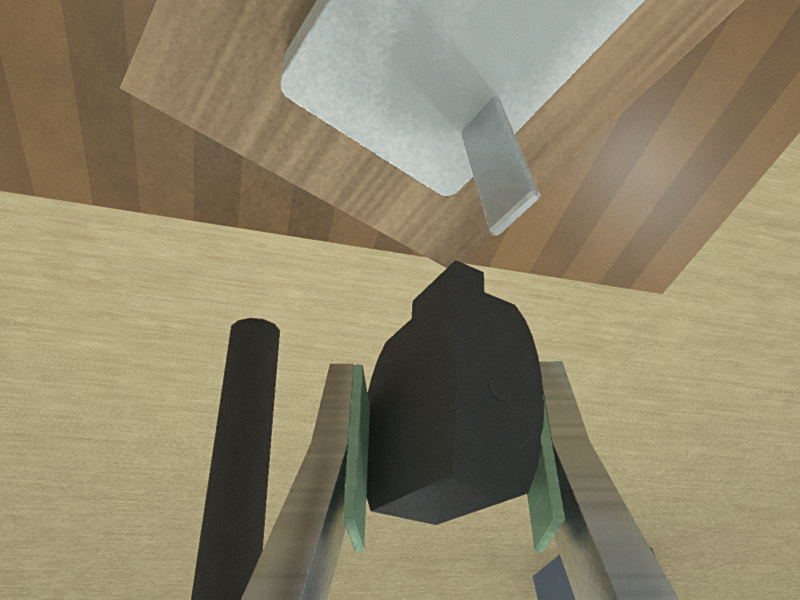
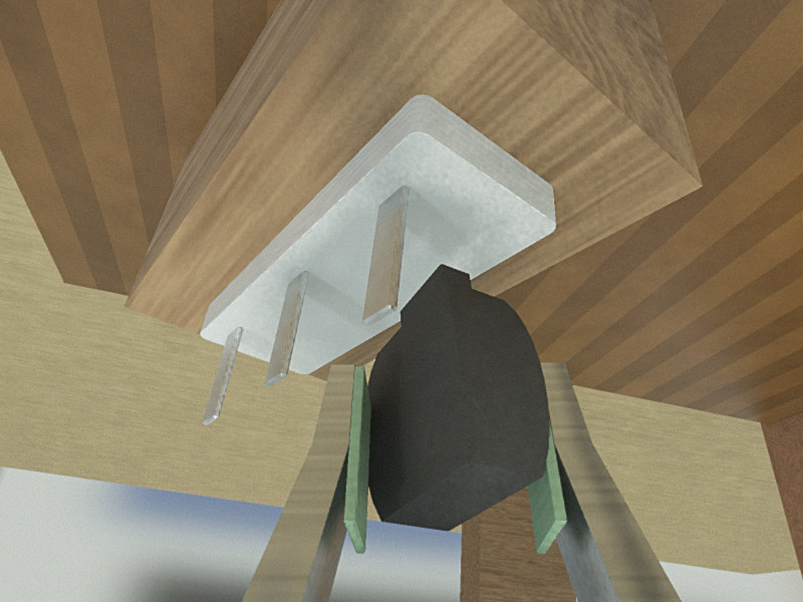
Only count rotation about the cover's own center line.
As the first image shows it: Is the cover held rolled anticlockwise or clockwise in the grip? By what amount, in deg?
31 degrees clockwise
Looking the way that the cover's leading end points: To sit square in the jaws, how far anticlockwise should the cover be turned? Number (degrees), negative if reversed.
31
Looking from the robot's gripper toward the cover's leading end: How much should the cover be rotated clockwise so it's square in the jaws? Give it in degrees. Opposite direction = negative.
-31
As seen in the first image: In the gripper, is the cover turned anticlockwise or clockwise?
Clockwise
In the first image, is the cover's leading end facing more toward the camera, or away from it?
Away
